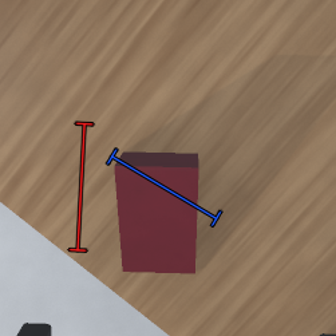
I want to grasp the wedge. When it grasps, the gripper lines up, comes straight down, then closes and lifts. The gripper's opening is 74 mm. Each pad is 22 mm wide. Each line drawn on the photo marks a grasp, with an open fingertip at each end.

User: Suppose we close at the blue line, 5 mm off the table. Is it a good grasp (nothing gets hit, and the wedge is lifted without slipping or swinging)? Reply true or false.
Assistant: true
